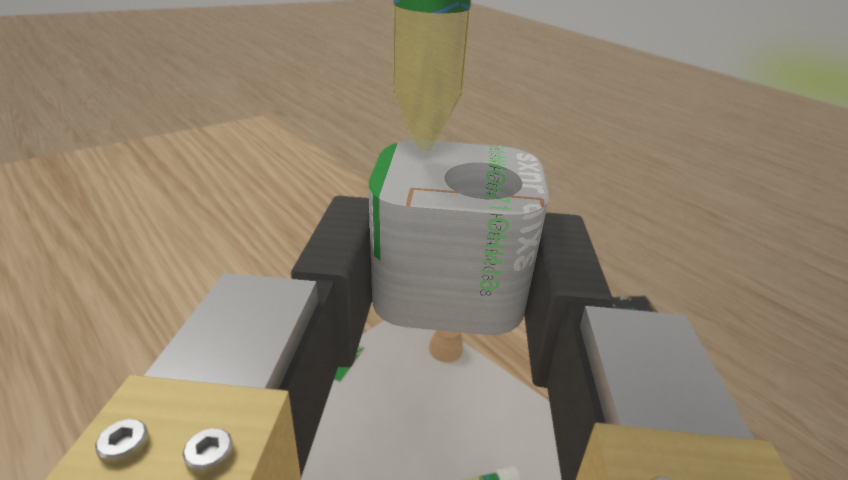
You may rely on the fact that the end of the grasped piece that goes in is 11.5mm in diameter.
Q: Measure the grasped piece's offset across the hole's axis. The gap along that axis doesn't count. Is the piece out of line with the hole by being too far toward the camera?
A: No
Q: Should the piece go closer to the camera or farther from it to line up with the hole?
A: Closer
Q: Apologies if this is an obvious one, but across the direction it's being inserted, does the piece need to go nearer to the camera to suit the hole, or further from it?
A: nearer
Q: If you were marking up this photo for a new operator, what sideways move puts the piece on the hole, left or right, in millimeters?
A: Right, 10.7 mm
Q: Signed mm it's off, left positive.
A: 10.7 mm
